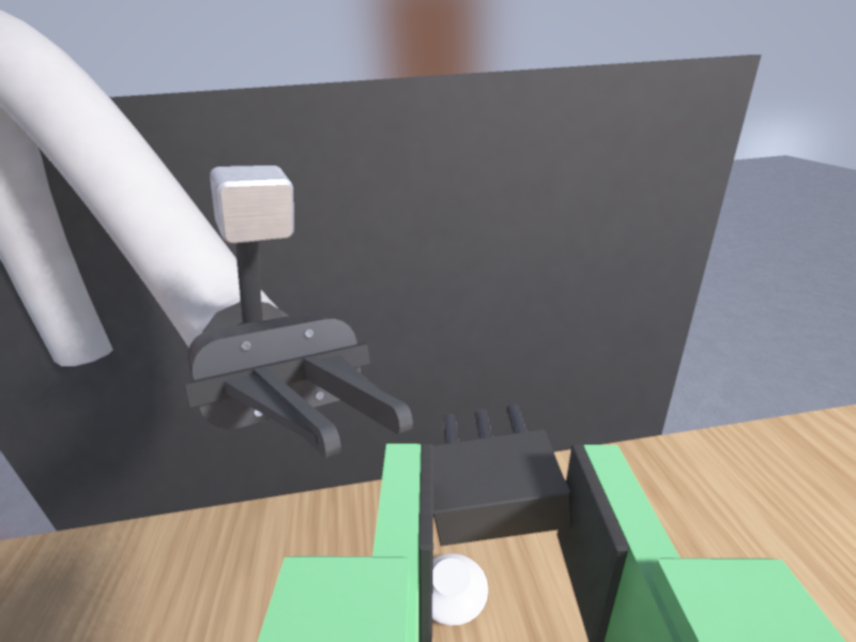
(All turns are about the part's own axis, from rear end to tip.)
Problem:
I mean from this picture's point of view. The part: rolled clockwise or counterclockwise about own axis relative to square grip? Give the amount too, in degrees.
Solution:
Counterclockwise, 10 degrees

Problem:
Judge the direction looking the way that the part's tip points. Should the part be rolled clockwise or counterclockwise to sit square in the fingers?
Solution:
Clockwise

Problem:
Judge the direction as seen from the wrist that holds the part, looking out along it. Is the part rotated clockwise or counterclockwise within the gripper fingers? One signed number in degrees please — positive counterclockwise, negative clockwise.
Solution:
10
